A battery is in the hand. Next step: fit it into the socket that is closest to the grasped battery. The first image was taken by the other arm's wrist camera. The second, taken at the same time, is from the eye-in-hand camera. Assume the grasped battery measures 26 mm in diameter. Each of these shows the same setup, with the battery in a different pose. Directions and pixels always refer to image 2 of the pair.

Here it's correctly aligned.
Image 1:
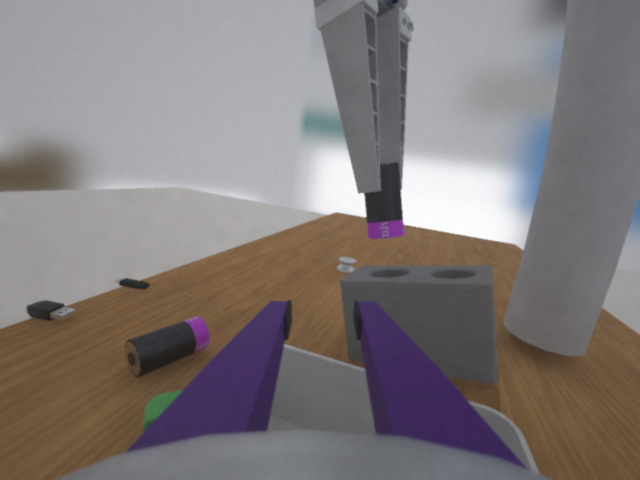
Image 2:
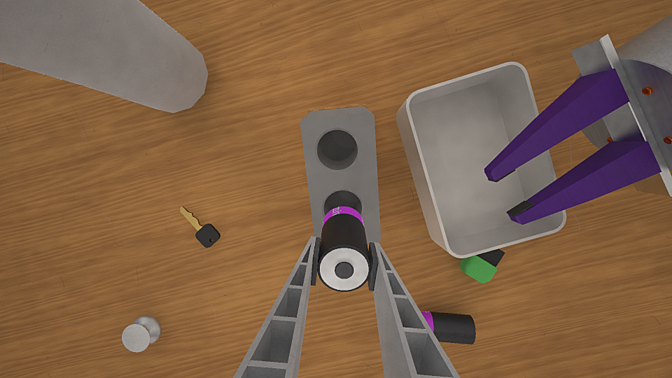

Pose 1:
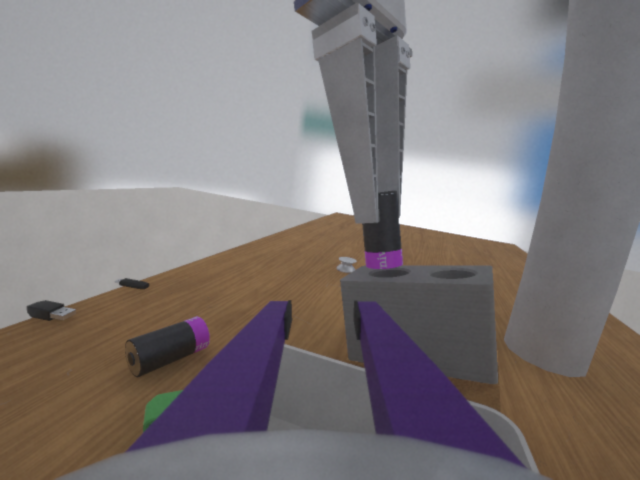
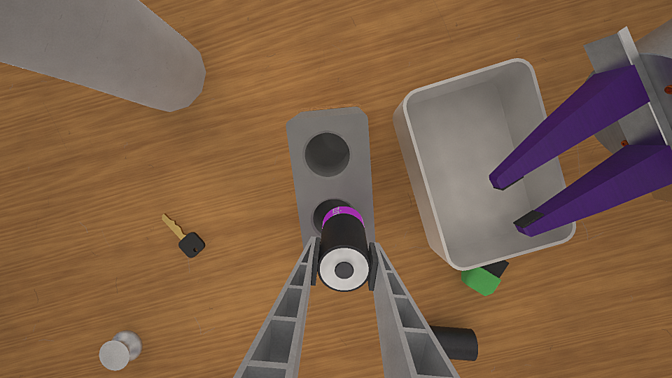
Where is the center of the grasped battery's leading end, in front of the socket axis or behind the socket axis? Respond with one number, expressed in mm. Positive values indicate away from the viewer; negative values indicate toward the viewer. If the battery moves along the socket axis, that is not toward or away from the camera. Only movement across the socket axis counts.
1.0
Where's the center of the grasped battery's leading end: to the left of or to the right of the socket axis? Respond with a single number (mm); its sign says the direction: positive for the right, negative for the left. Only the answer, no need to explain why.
5.9
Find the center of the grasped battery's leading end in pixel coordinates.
(343, 225)
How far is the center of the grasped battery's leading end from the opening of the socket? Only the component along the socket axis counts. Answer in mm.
6.5 mm

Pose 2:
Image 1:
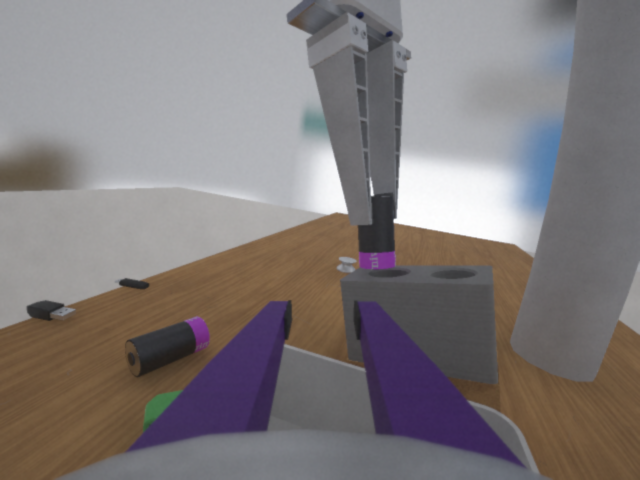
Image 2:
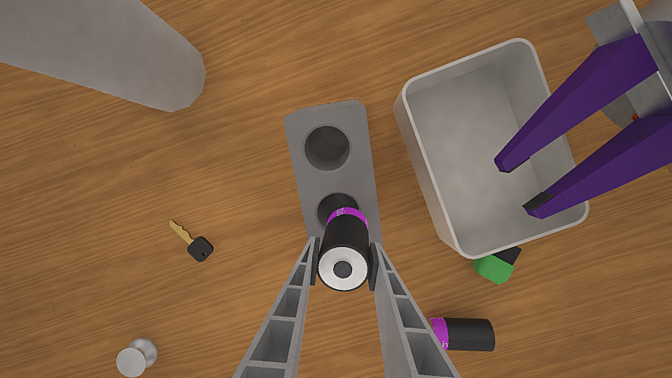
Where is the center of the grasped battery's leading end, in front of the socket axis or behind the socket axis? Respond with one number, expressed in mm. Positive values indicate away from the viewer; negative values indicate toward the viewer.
6.3
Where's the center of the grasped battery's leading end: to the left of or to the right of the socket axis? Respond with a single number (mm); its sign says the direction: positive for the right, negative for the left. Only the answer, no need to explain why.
5.8
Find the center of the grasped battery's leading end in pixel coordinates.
(347, 226)
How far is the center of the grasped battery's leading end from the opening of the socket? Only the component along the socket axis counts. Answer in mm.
5.4 mm
